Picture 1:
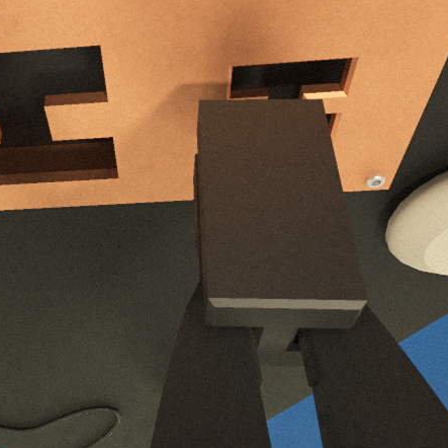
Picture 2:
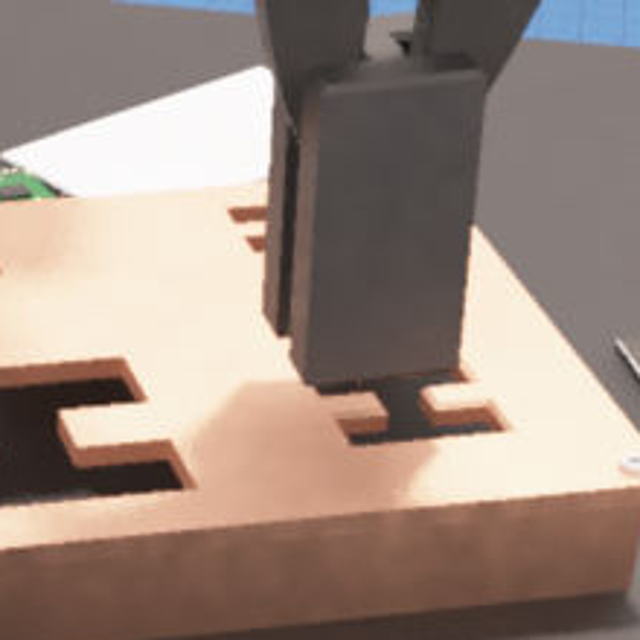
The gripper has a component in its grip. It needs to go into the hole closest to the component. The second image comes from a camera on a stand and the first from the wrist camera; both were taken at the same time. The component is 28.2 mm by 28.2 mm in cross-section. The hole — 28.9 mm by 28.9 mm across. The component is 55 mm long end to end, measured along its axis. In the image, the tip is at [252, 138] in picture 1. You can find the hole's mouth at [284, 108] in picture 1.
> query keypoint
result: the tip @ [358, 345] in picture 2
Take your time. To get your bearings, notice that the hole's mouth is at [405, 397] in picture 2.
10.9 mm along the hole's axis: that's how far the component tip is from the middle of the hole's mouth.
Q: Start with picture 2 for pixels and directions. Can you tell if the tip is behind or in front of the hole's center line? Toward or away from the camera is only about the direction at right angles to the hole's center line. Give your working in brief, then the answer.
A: Picture 2: tip at [358, 345], hole at [405, 397]
Picture 1: tip at [252, 138], hole at [284, 108]
Let g be the gap along the axis, d the offset away from picture 2's camera, and s the offset to the right in picture 2
s ≈ -9.5 mm
In picture 2 it looks 8.2 mm out along the axis: 0.88 g + 0.47 d = 8.2
In picture 1 it looks 5.2 mm out along the axis: 0.71 g - 0.54 d + 0.44 s = 5.2
Solving: g = 10.9 mm, d = -3.0 mm
So: In front

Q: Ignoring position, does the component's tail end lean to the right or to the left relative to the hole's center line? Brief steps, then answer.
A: Tip at [358, 345]
50 mm back along its center line: [377, 75]
If it were straight, that would be at [392, 75]
The difference has a component of 14.3 px to the left
At about 6.0 px/mm, that's 14.3 / 6.0 = 2.4 mm
Its tail end leans asin(2.4 / 50) = 3° that way, so its tip points to the right
So: Left

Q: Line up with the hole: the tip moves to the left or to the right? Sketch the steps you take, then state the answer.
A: Tip at [358, 345], hole at [405, 397]
Gap along the axis ≈ 10.9 mm
Pushed straight in, it lands at [351, 399]
Its miss has a component of 53.2 px to the left
Scale that way ≈ 5.58 px/mm
Offset = 53.2 / 5.58 = 9.5 mm
So: Right

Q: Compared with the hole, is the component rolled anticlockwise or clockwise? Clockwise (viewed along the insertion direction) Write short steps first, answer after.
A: Across its tip, its midline runs from [288, 353] to [428, 337]
Matched to the hole, that would run from [288, 354] to [427, 336]
So it's rolled about 2° clockwise
So: Clockwise
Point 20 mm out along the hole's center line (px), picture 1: [297, 166]
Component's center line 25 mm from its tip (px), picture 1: [261, 218]
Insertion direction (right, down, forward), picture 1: [0.01, -0.81, 0.58]
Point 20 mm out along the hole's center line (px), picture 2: [419, 296]
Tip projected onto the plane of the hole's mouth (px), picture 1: [246, 108]
